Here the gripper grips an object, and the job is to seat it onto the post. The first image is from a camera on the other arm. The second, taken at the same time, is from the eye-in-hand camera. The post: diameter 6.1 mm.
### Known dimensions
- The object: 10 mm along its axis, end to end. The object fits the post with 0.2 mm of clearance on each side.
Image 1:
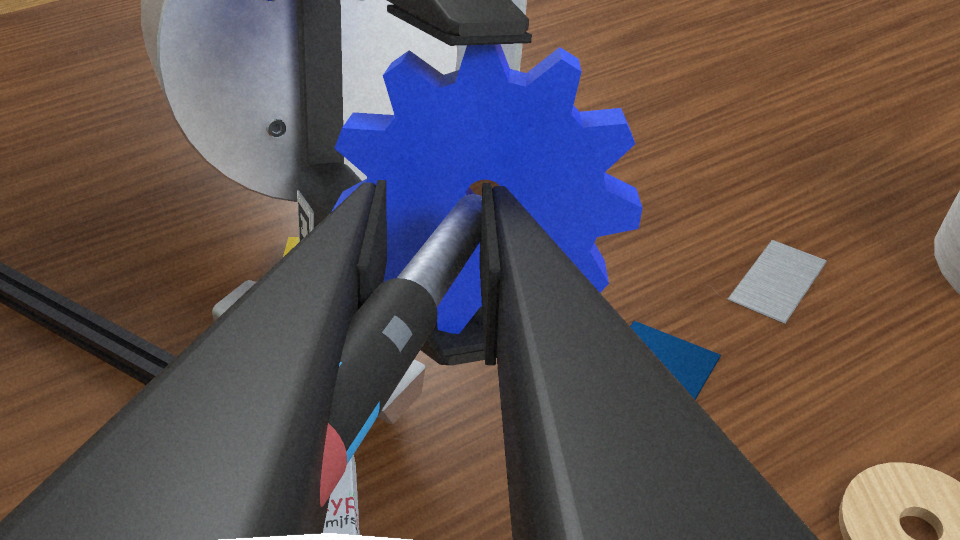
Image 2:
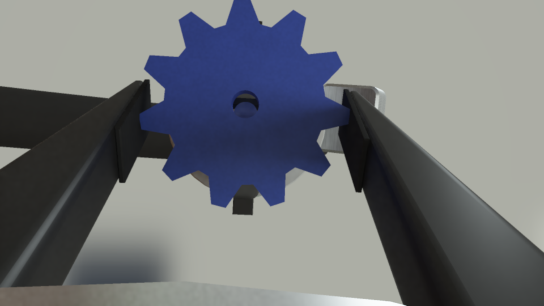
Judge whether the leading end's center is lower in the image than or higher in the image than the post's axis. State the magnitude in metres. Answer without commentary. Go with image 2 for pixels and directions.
Higher, 0.0001 m
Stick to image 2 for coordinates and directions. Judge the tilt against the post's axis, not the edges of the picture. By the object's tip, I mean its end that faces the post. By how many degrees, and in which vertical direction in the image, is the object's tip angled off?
11° up
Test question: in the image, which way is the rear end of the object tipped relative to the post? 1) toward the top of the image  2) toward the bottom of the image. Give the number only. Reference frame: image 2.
2
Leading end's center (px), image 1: (485, 199)
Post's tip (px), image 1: (474, 213)
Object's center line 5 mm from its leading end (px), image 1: (486, 188)
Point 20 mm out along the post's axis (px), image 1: (504, 173)
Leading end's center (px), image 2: (245, 106)
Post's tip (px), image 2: (245, 113)
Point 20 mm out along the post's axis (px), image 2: (245, 91)
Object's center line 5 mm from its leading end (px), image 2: (245, 105)
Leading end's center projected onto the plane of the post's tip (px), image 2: (245, 112)
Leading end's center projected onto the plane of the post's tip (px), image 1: (474, 213)
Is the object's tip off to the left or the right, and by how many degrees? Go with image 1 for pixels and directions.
The right, 11°
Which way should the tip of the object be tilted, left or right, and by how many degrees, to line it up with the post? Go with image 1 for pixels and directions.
Left, 11 degrees
